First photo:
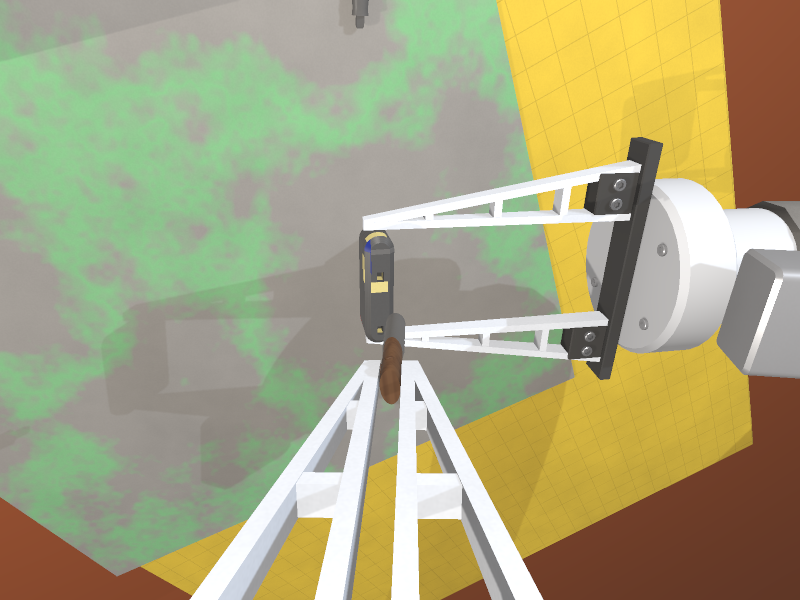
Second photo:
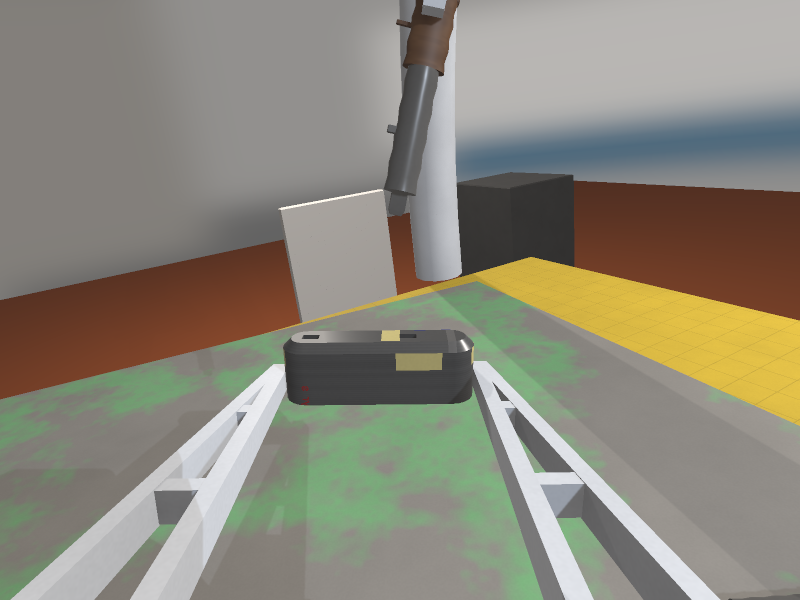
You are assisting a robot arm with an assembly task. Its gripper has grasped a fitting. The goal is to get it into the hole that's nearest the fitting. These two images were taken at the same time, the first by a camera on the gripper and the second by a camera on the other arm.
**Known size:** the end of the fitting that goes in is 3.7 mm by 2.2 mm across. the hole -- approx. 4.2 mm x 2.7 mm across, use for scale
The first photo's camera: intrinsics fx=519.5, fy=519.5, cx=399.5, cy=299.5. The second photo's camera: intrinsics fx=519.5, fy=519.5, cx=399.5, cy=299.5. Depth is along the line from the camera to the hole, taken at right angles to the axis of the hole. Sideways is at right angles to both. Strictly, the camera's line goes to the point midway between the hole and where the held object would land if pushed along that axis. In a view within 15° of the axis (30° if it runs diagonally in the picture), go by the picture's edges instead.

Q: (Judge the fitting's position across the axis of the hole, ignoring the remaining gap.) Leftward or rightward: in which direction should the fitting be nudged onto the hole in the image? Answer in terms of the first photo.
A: Rightward
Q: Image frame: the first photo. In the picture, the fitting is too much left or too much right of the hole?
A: Too much left
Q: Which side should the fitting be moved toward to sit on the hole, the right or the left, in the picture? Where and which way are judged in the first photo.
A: right
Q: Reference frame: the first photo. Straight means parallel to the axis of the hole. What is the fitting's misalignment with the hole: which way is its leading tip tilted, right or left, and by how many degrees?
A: Right, 8 degrees
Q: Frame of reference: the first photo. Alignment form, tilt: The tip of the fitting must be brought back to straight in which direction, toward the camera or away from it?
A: The tip must be brought back 16° toward the camera.
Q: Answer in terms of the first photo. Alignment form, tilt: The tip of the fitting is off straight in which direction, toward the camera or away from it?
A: The tip is off straight by 16° away from the camera.
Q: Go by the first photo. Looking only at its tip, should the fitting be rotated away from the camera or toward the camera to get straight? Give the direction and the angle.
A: Toward the camera, 16°
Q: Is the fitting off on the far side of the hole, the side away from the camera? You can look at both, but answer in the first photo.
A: Yes
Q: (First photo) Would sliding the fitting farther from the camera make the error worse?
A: Yes
